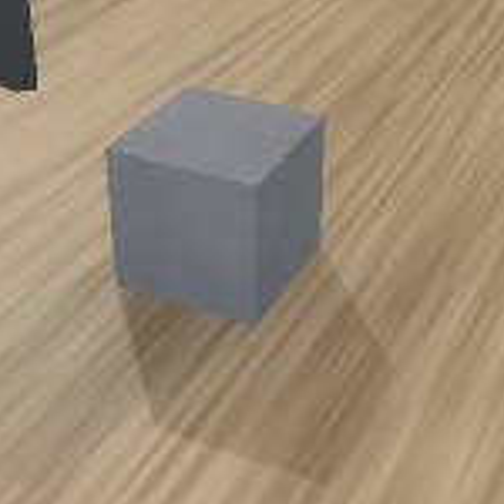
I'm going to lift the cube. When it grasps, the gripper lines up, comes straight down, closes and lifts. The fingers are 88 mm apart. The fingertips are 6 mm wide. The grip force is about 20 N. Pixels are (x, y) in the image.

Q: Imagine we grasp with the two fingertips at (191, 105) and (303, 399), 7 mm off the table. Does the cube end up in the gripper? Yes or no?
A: Yes
